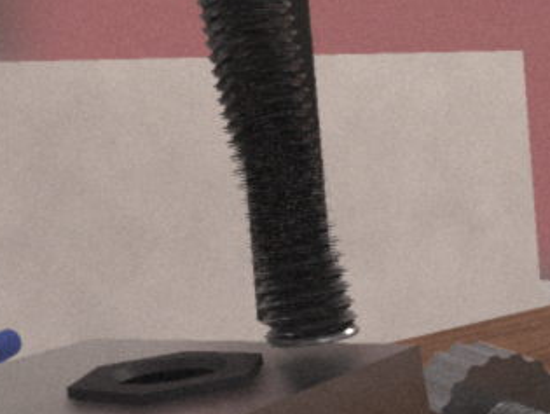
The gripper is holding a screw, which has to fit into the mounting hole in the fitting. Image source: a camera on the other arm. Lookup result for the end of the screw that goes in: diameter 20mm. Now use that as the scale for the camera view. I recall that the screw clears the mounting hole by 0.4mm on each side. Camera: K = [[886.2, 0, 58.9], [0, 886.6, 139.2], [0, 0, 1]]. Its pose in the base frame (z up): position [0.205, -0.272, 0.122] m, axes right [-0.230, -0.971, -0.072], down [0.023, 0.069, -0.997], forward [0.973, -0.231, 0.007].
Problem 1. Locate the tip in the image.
[313, 338]
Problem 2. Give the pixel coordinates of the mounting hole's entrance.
[166, 370]
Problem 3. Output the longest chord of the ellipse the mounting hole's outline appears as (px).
103 px
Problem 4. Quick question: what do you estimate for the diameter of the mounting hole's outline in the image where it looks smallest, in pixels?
19 px
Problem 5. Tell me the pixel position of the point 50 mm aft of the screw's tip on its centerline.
[264, 106]
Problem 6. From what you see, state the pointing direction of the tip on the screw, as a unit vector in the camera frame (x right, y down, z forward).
[0.18, 0.98, -0.12]
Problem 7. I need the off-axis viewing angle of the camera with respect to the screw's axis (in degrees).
81.7°
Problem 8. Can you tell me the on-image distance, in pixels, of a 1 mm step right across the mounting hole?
5.0
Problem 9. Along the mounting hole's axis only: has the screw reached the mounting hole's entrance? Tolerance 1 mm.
Yes
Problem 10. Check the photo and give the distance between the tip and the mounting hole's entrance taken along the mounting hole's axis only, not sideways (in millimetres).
0.6 mm
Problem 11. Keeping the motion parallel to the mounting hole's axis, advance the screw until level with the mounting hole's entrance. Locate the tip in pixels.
[313, 341]
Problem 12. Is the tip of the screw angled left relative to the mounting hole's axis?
No
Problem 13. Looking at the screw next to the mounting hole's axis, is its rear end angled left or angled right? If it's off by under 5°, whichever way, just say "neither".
neither
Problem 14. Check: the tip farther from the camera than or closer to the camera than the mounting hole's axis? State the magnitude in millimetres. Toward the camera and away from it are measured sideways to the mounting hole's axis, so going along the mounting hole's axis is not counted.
Farther, 13.3 mm
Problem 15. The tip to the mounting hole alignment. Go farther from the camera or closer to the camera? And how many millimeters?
Closer, 13.3 mm
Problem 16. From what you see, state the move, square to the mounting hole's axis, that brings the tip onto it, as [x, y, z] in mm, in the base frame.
[-0.5, 33.1, -1.6]
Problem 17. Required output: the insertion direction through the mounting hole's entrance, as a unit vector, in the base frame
[-0.10, -0.05, -0.99]
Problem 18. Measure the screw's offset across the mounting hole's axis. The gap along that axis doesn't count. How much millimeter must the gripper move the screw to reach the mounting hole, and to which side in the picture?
30.3 mm to the left
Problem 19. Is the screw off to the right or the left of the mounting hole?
It's off to the right.
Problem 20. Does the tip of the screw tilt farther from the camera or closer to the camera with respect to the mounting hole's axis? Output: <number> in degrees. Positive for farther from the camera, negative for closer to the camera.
-1.3
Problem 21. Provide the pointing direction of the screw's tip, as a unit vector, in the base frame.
[-0.13, -0.08, -0.99]
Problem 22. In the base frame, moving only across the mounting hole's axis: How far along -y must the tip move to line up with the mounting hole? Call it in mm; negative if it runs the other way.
-33.1
